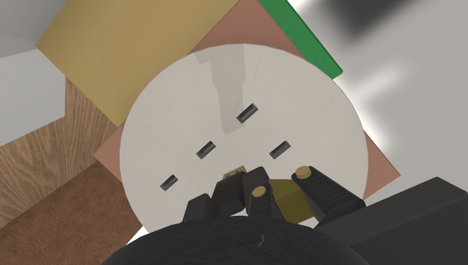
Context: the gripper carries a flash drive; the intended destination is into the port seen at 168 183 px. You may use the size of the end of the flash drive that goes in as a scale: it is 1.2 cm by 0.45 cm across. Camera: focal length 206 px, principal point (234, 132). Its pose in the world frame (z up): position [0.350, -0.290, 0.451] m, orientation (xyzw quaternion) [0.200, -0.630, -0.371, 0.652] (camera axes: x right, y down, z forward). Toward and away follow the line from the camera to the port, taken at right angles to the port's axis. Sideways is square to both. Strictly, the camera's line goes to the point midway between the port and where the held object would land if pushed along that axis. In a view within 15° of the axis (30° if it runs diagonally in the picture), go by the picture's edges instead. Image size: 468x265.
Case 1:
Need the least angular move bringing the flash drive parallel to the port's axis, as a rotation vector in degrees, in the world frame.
[0, -1, 0]

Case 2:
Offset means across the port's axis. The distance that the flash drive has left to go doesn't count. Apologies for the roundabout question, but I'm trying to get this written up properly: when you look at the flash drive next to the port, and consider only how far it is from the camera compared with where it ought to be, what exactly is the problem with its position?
It's too close to the camera

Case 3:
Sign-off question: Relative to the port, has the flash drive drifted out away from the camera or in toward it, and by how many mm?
In toward the camera, 31.0 mm

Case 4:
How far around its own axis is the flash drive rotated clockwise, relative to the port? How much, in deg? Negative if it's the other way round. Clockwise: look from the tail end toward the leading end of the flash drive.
14.5

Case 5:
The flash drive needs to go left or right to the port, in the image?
Left

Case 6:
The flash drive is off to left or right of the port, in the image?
Right

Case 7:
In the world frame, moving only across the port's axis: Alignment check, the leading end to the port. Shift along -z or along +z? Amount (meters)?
-z, 0.0186 m

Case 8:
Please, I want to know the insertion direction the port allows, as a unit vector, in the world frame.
[-1.00, 0.00, 0.00]

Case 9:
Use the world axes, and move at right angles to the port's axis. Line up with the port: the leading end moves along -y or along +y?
+y

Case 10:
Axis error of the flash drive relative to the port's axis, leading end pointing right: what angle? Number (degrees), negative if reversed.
1.2
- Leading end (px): (235, 173)
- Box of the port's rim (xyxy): [159, 174, 178, 191]
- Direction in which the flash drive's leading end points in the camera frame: [0.08, -0.21, 0.97]
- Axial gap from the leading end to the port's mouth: 0.0119 m
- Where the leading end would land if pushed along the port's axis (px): (236, 164)
